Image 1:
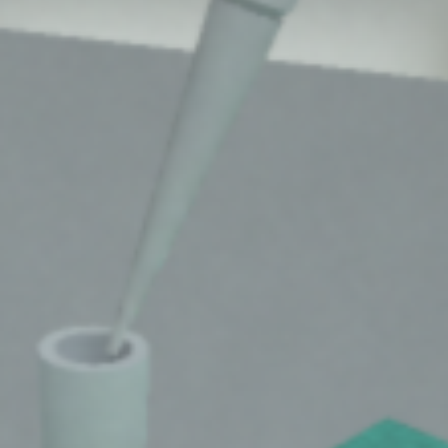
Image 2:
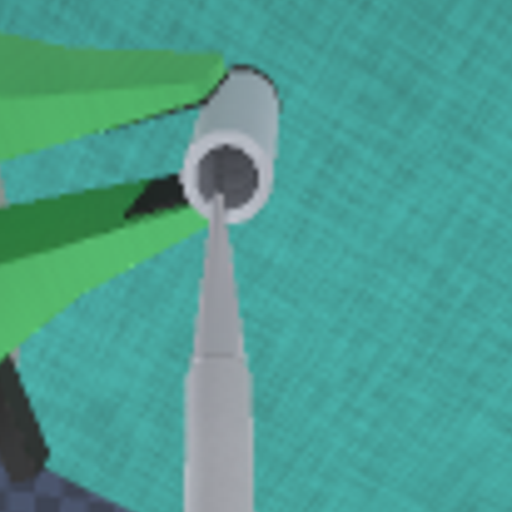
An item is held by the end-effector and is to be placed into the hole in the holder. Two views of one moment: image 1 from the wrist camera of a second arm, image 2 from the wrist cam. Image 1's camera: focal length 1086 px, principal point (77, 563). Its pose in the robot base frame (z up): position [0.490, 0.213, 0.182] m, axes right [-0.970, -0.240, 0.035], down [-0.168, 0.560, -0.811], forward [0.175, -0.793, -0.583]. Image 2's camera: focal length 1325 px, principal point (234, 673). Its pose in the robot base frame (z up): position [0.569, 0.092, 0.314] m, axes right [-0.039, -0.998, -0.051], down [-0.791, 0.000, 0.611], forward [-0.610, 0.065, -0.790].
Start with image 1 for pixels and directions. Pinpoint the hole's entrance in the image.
(93, 347)
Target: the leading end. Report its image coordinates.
(112, 351)
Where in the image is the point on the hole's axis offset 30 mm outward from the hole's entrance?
(96, 51)
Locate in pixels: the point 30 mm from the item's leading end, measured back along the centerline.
(222, 70)
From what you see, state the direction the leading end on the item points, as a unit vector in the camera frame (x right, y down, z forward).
[-0.32, 0.76, 0.57]
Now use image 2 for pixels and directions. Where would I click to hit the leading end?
(217, 196)
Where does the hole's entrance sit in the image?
(226, 178)
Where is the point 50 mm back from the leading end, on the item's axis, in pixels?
(219, 461)
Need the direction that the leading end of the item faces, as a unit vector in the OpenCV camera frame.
[-0.01, -0.81, 0.59]
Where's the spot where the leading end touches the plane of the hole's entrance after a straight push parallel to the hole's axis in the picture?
(218, 195)
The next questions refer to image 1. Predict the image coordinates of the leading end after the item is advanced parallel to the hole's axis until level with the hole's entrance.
(112, 354)
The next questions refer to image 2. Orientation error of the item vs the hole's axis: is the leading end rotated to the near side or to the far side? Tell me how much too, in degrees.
Near side, 17 degrees
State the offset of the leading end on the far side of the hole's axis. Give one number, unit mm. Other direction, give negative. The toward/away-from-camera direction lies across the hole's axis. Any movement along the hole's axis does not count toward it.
2.6
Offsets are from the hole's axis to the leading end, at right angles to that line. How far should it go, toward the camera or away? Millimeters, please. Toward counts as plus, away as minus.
+2.6 mm
